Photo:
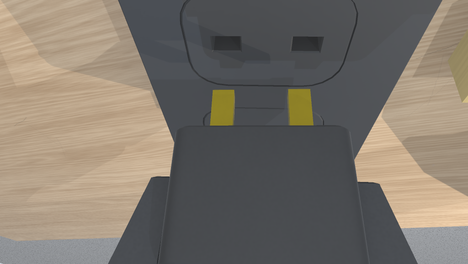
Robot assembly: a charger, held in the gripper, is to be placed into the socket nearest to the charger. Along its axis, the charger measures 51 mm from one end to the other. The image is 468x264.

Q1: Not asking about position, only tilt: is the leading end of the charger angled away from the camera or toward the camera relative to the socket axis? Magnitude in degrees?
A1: 1° toward
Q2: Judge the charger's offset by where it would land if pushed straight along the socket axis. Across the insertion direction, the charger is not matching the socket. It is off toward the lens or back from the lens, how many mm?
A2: Back from the lens, 12.6 mm.
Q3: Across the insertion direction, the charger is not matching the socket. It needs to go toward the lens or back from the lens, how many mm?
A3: Toward the lens, 12.6 mm.
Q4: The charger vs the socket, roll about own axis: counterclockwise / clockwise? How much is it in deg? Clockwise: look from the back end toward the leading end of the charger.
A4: 1° counterclockwise
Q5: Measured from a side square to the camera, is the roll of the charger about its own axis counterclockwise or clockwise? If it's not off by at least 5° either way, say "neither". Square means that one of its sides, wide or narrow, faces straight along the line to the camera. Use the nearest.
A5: neither
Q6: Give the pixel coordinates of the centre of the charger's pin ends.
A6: (261, 92)
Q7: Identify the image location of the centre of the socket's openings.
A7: (266, 44)
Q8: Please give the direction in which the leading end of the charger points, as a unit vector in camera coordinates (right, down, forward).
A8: [0.03, -0.87, 0.49]
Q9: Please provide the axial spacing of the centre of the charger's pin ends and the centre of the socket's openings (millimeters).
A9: 6.7
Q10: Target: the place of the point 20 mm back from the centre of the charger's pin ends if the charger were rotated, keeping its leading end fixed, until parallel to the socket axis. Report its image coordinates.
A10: (259, 151)
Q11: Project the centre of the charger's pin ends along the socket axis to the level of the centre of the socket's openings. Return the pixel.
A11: (261, 74)
